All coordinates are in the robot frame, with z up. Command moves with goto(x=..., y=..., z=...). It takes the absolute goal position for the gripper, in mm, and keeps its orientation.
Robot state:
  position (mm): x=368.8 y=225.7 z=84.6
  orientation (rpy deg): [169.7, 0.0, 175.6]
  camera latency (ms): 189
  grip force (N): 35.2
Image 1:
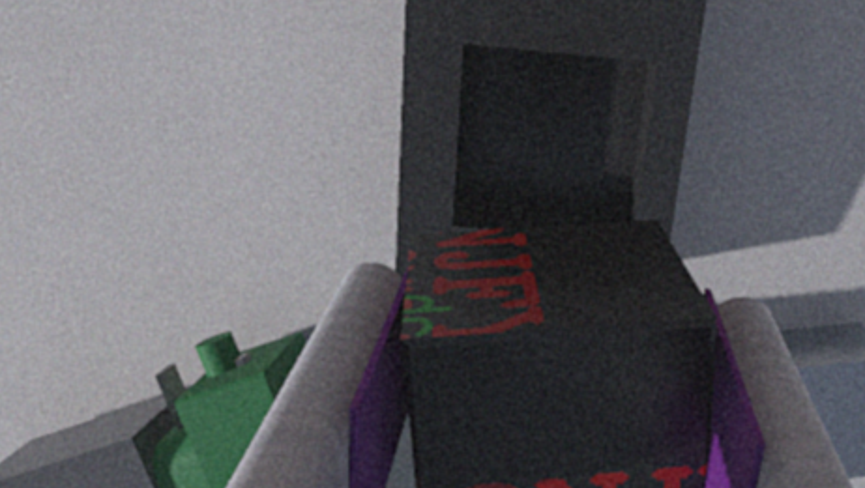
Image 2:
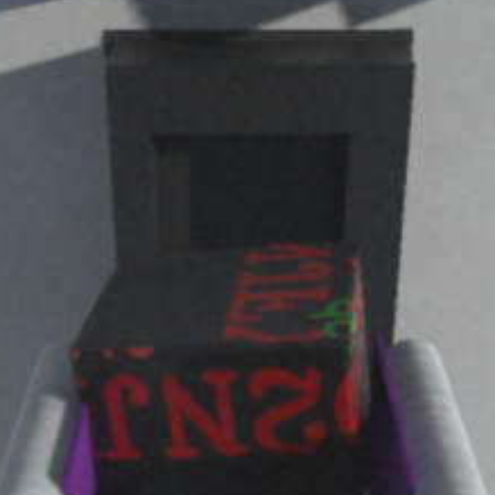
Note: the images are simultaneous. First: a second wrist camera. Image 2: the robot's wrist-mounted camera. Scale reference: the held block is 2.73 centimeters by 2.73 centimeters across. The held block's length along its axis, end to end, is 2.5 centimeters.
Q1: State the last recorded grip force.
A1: 35.2 N
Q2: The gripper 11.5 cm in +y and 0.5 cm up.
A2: goto(x=368.8, y=340.7, z=89.6)
